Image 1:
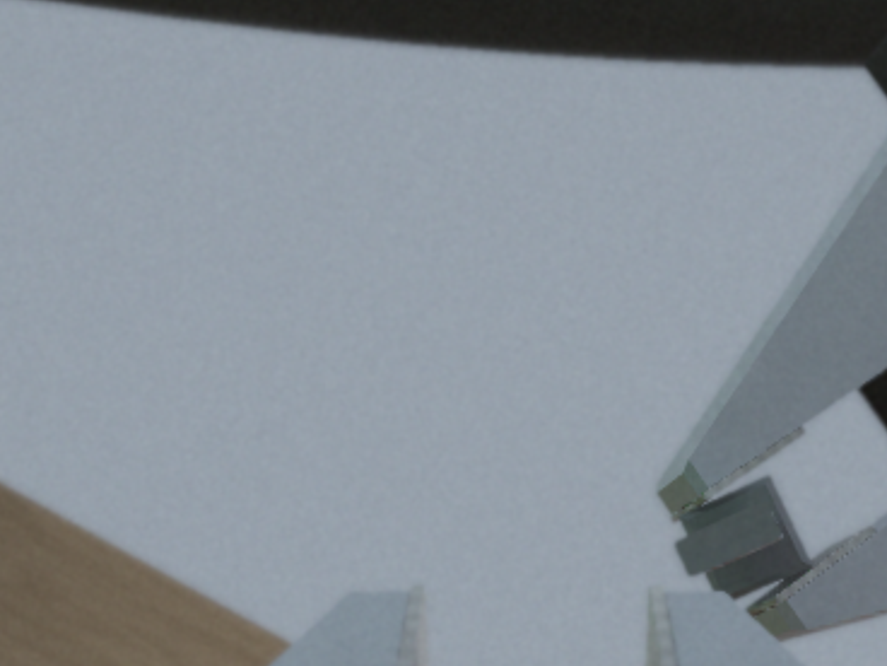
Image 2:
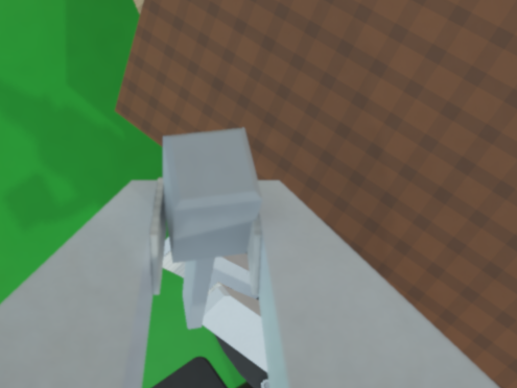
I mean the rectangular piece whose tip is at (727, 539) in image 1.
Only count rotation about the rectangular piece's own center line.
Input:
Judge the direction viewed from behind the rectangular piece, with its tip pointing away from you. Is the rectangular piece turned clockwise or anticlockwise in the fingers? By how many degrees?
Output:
10° anticlockwise
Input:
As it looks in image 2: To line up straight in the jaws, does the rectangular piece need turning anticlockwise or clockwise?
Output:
Clockwise
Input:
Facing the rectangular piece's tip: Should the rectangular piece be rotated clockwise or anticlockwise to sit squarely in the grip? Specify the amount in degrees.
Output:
10° anticlockwise
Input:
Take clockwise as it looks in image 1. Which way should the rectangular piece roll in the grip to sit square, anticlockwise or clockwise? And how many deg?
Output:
10° anticlockwise
